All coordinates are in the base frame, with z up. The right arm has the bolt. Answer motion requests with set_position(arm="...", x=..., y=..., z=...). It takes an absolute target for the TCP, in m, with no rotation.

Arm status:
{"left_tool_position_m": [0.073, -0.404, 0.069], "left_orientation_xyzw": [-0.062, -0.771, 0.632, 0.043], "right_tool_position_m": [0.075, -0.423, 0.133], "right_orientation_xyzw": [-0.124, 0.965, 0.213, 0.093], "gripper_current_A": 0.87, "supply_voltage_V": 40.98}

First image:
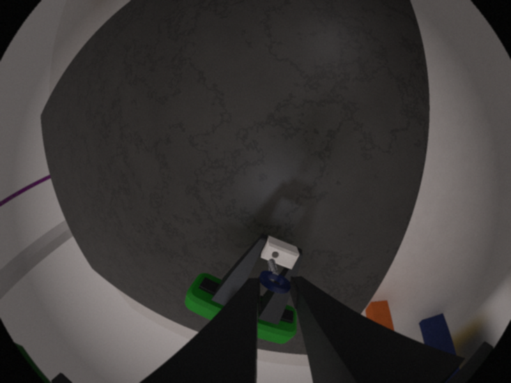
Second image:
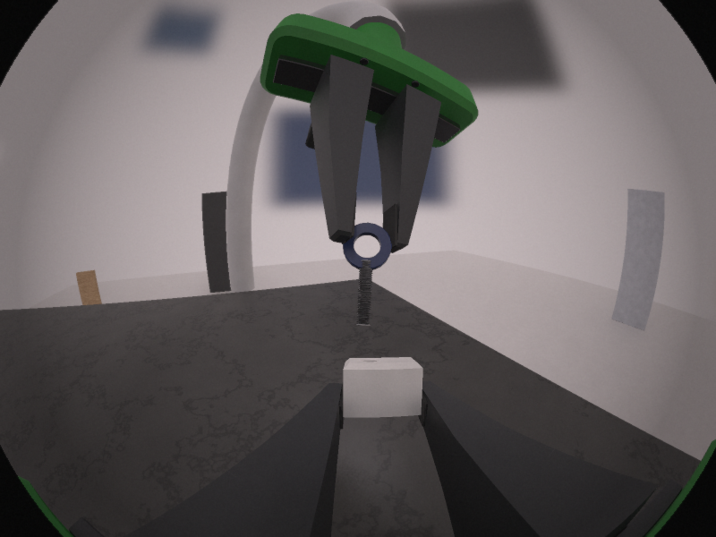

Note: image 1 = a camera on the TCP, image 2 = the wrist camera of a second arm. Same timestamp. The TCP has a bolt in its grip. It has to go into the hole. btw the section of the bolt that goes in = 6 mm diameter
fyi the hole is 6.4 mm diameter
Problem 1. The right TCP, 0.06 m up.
set_position(arm="right", x=0.075, y=-0.423, z=0.193)
